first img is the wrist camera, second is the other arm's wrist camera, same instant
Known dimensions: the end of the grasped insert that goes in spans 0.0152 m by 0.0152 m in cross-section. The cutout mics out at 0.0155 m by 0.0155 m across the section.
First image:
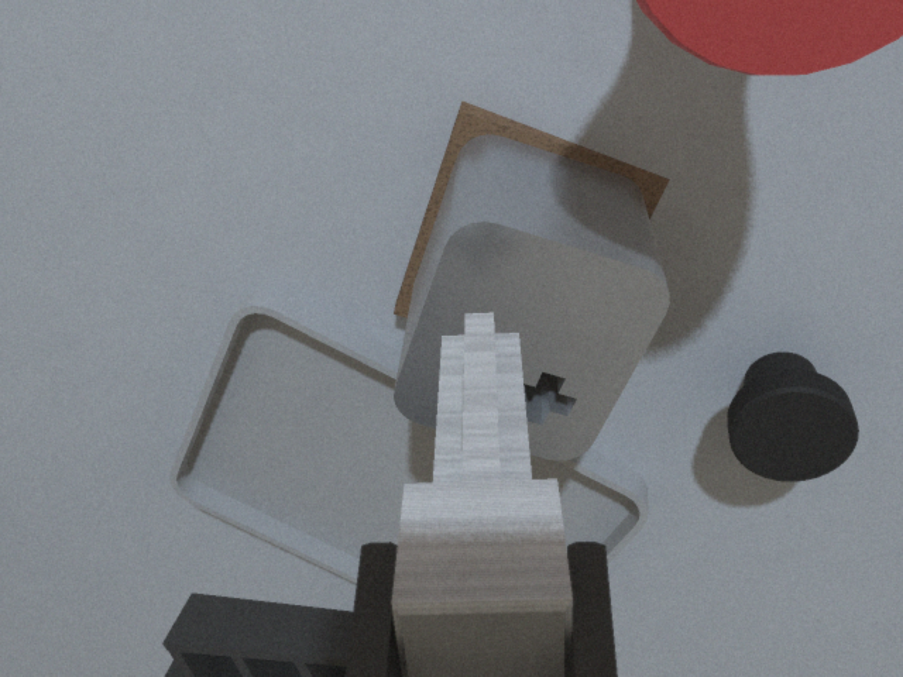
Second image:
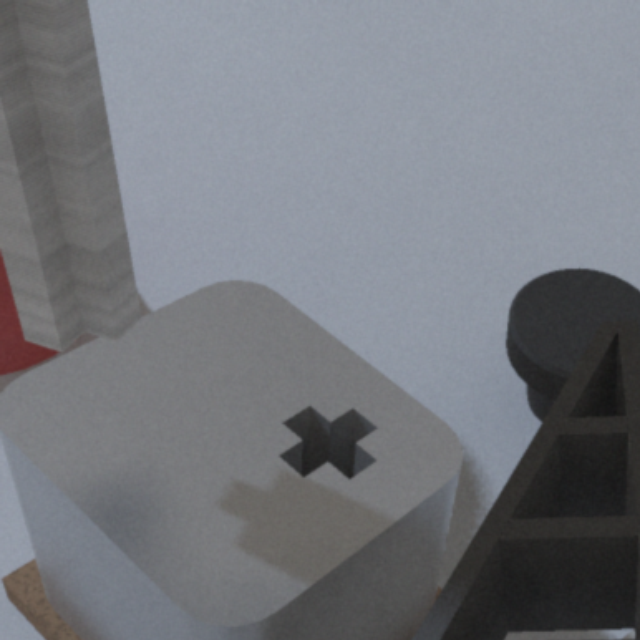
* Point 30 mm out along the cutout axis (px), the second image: [336, 295]
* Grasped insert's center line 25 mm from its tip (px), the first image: [482, 421]
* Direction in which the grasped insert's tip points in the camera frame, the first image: [0.02, -0.52, 0.86]
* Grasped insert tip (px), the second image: [80, 314]
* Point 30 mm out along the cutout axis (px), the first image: [546, 489]
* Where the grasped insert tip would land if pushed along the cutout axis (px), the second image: [100, 423]
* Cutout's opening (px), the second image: [329, 441]
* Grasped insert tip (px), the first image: [481, 346]
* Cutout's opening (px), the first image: [542, 399]
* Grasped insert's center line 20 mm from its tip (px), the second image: [52, 185]
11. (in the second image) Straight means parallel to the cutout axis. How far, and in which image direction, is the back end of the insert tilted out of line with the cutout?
2° to the left
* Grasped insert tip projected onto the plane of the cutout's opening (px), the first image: [484, 287]
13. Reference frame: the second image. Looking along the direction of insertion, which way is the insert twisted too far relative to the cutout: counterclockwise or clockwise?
counterclockwise
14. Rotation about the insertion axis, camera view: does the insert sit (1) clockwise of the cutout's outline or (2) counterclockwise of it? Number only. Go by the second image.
2
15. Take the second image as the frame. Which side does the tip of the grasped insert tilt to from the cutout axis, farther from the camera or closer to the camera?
Closer
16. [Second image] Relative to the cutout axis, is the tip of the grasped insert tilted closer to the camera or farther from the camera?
Closer
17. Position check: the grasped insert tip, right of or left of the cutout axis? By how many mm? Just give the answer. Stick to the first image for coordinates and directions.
13.3 mm left
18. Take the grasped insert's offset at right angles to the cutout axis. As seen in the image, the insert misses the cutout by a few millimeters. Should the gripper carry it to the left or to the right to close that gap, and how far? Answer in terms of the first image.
To the right, 13.3 mm
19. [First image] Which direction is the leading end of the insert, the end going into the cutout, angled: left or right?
left
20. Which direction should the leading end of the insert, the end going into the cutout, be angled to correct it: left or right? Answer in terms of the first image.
right
